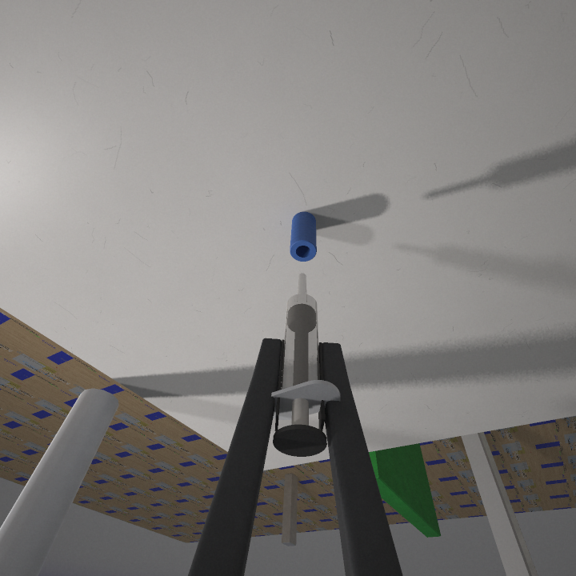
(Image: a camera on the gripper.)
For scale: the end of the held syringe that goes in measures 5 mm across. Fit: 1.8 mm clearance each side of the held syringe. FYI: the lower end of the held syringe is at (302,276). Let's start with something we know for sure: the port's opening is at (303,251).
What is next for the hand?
Tilt the held syringe's back end 5° away from the camera, pivoting on its leading end. Move the held syringe 1.7 mm toward the camera. Then guide it straight in.
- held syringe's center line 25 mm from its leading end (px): (301,306)
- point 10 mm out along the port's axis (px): (302,262)
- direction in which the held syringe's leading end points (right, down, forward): [0.05, -0.61, 0.79]
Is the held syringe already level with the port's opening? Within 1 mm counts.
no
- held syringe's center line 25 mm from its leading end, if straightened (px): (301,309)
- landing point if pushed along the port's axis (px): (302,254)
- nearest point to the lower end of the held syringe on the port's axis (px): (302,273)
